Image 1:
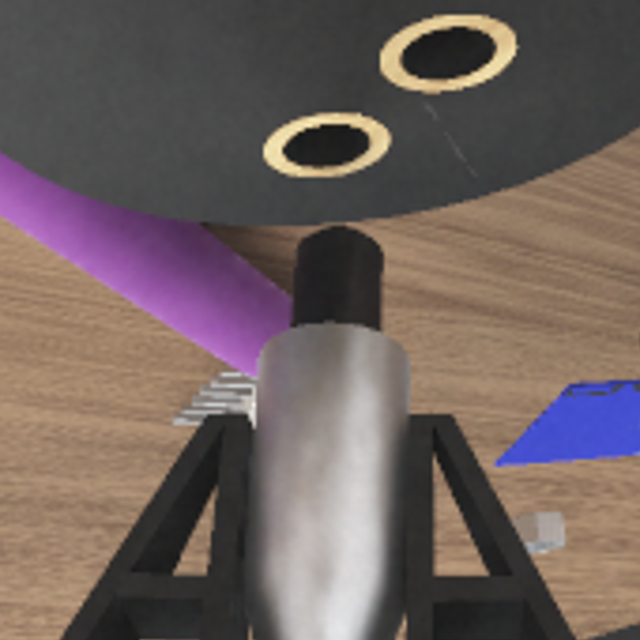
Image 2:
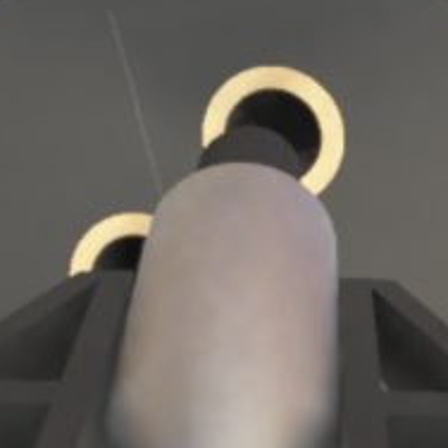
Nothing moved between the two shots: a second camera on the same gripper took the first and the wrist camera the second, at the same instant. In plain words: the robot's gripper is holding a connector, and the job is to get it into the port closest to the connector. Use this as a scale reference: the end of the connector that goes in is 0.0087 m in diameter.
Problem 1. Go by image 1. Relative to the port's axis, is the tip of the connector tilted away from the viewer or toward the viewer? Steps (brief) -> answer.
If it were straight, the connector would be seen about 65° from end-on
It's seen about 53° from end-on
Its back end leans 65 - 53 = 12° toward the viewer, so its tip points away from the viewer
So: Away
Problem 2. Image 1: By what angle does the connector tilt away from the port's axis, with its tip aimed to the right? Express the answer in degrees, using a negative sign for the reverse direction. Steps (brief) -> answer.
Tip at x=340, y=244
30 mm back along its center line: x=327, y=518
If it were straight, that would be at x=379, y=537
The difference has a component of 47.1 px to the left
At about 11.15 px/mm, that's 47.1 / 11.15 = 4.2 mm
Its back end leans asin(4.2 / 30) = 8° that way, so its tip points to the right
So: 8
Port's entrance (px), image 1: x=326, y=146
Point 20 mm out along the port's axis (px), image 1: x=349, y=325
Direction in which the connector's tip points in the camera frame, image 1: [0.00, -0.79, 0.61]
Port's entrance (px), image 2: x=273, y=137
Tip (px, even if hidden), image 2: x=249, y=167
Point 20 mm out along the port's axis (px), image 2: x=230, y=192
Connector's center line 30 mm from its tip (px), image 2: x=228, y=373
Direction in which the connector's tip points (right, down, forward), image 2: [0.01, -0.32, 0.95]
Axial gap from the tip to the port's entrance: 11.3 mm
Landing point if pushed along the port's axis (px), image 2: x=272, y=138
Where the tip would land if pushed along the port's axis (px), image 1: x=327, y=145
